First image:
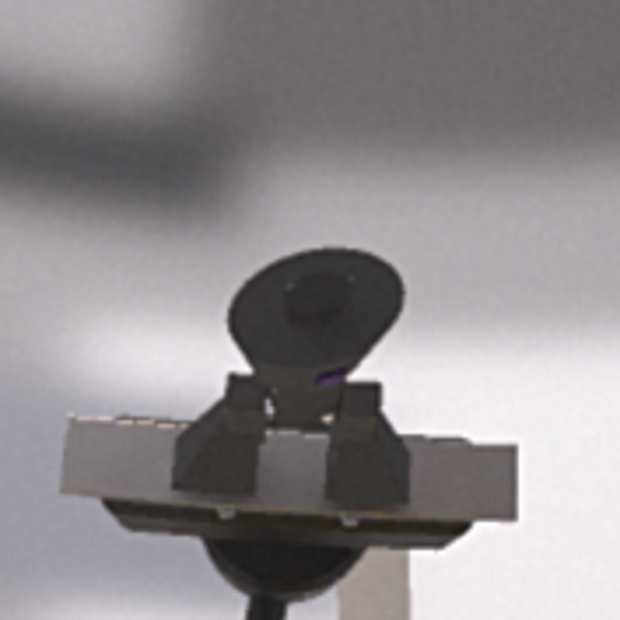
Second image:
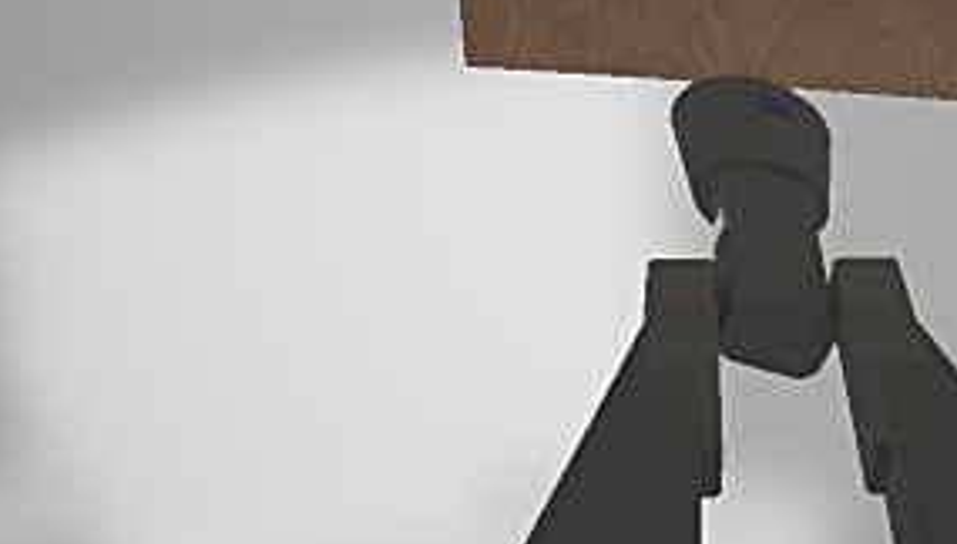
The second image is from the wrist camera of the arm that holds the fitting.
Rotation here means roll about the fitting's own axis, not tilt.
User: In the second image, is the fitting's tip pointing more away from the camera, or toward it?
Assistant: Away
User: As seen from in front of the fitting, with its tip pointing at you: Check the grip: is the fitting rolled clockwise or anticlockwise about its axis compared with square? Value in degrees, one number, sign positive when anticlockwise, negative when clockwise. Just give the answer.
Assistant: 20
